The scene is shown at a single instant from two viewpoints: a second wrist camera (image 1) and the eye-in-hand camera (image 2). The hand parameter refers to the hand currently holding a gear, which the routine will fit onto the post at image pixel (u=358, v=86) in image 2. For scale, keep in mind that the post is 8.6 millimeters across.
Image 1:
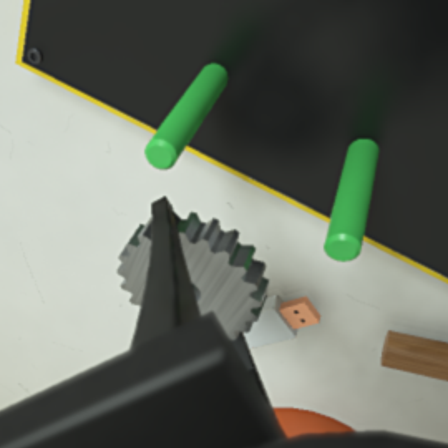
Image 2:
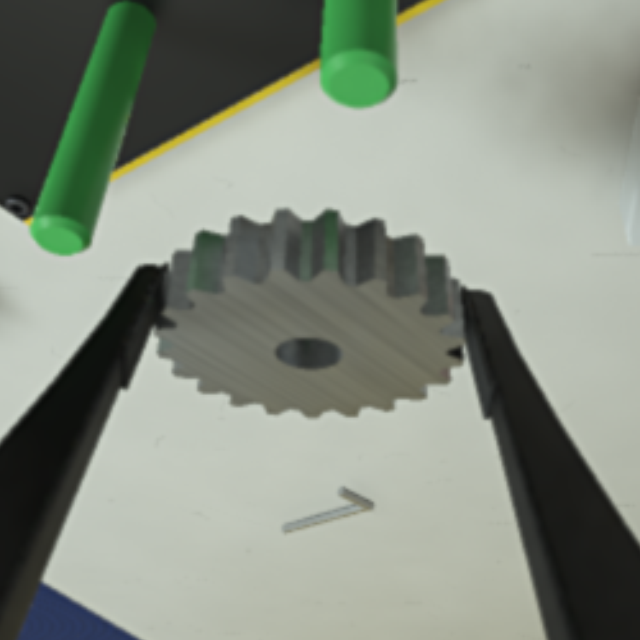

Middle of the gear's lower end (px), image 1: x=196, y=270
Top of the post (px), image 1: x=341, y=250
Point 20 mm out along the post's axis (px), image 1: x=329, y=306
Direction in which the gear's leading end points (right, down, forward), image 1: [0.42, -0.67, 0.61]
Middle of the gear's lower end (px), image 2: x=311, y=296
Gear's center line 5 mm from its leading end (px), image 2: x=309, y=328
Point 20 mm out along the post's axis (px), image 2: x=354, y=234
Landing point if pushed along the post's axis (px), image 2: x=311, y=289
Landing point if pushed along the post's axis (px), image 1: x=197, y=267
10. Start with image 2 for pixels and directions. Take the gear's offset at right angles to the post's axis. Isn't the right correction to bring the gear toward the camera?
Yes
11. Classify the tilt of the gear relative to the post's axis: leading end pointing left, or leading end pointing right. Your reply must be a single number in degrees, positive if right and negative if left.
-1.1
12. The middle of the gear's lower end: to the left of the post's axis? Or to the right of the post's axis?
Left
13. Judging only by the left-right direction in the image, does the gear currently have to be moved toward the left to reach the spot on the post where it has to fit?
No
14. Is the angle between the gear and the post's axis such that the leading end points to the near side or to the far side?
Near side
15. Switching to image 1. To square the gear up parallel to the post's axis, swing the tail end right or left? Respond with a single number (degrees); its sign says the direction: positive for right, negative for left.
1.4
